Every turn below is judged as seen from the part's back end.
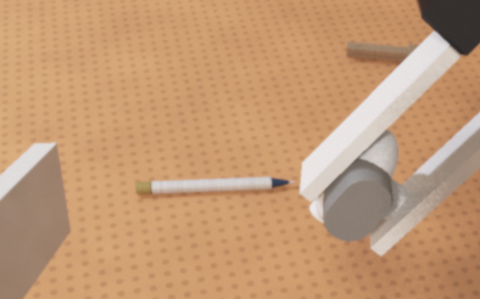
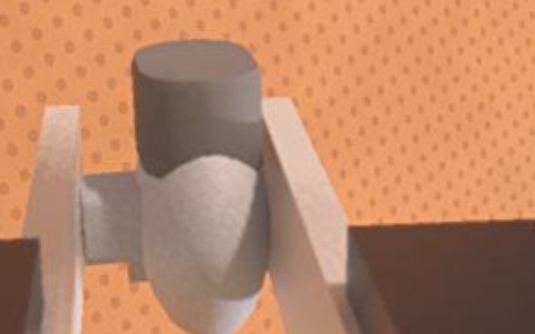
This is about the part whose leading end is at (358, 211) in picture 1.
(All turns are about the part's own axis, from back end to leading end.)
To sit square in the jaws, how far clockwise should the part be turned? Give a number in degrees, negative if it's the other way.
-5
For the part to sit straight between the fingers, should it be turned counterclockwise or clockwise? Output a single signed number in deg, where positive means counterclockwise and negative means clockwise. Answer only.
5
